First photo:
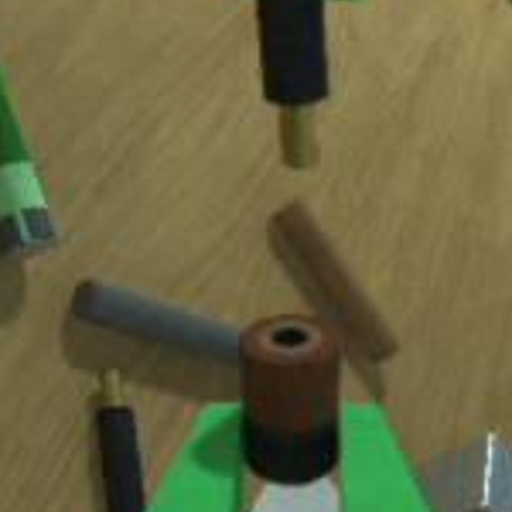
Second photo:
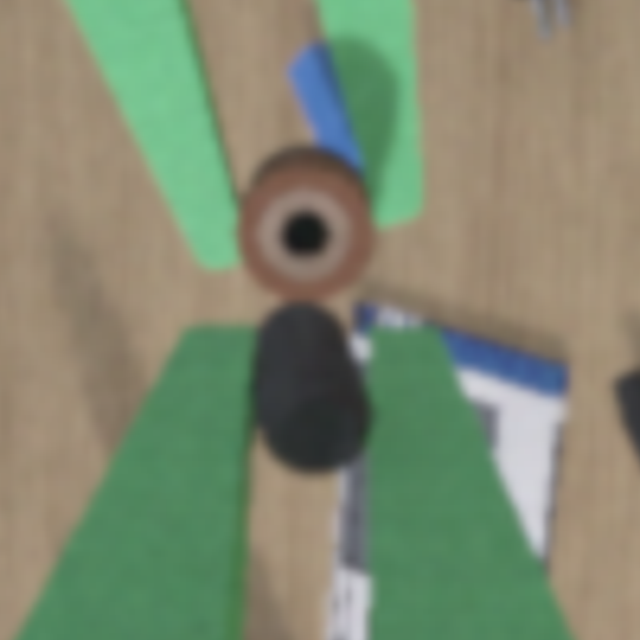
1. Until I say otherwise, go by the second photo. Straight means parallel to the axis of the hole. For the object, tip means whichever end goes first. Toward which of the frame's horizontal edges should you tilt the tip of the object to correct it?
Toward the top edge
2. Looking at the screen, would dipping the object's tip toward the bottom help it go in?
No
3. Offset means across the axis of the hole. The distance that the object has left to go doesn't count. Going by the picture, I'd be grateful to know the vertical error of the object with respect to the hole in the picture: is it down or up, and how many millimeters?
Down, 5.8 mm
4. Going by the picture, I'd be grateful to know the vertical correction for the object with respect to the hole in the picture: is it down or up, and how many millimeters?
Up, 5.8 mm
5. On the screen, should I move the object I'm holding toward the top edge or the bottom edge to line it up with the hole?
top
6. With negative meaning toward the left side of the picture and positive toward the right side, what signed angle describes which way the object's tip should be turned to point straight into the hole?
+2.8°
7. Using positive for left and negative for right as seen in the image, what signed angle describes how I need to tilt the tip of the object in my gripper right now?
-2.8°
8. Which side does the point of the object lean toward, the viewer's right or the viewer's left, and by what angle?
The viewer's left, 2.8°
